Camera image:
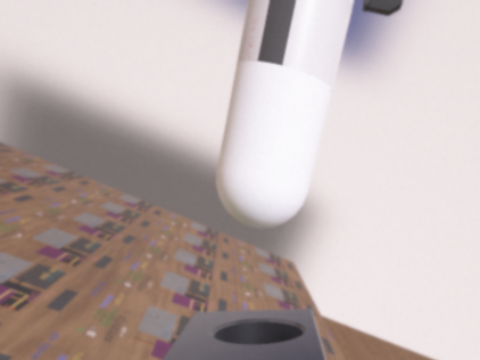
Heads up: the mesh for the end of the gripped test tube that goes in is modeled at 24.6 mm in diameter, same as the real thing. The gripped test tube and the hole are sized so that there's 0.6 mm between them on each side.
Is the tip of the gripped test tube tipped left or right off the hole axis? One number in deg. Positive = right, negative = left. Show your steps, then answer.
Tip at (252, 226)
50 mm back along its center line: (296, 20)
If it were straight, that would be at (244, 13)
The difference has a component of 52.2 px right
At about 4.12 px/mm, that's 52.2 / 4.12 = 12.7 mm
Its tail end leans asin(12.7 / 50) = 15° that way, so its tip points left
Answer: -15
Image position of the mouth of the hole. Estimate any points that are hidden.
(258, 330)
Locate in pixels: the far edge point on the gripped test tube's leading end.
(252, 225)
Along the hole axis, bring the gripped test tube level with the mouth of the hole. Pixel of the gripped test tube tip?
(257, 330)
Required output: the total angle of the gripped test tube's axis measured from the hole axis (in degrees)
15°
